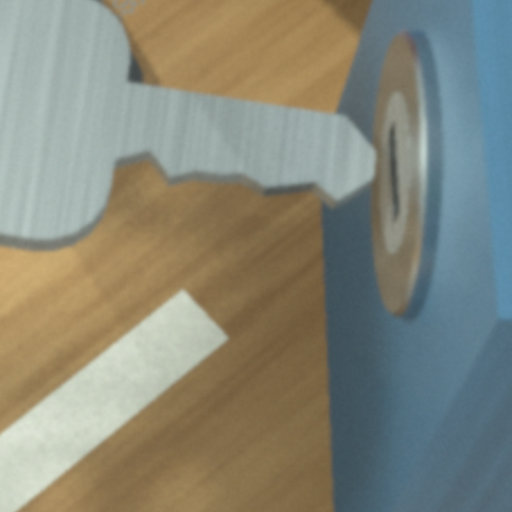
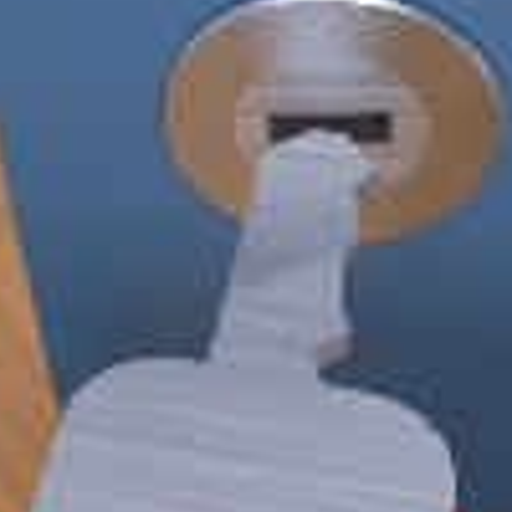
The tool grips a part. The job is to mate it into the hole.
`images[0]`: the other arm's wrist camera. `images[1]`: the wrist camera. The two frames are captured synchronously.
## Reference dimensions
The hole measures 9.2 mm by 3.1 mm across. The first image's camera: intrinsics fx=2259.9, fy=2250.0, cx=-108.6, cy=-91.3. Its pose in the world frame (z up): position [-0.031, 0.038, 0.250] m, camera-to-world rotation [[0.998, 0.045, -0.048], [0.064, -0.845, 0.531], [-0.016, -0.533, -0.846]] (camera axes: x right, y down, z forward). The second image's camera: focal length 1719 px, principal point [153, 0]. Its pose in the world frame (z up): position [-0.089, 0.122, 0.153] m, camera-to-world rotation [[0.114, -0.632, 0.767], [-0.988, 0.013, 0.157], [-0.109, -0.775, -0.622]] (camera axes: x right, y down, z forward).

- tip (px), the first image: [372, 170]
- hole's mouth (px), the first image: [394, 172]
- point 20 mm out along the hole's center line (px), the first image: [172, 161]
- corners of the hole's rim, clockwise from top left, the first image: [394, 119], [400, 212], [394, 226], [388, 134]
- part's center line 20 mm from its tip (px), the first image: [152, 135]
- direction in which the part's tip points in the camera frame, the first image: [0.98, 0.15, -0.12]
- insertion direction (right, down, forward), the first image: [1.00, 0.05, -0.05]
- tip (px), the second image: [328, 144]
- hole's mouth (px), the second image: [329, 128]
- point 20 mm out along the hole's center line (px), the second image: [319, 335]
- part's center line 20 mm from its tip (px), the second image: [280, 355]
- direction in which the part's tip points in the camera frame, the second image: [0.23, -0.63, 0.74]
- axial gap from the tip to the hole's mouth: 2 mm
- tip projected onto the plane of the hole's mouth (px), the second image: [329, 125]
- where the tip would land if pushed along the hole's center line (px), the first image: [394, 171]

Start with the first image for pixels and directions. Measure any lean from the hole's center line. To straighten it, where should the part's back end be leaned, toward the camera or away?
It should be leaned toward the camera.

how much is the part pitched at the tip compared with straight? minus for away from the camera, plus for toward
+3.3°

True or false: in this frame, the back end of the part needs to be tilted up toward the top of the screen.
False

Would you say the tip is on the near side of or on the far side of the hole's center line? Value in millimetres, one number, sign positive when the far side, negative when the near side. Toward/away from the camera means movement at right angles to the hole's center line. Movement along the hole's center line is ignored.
0
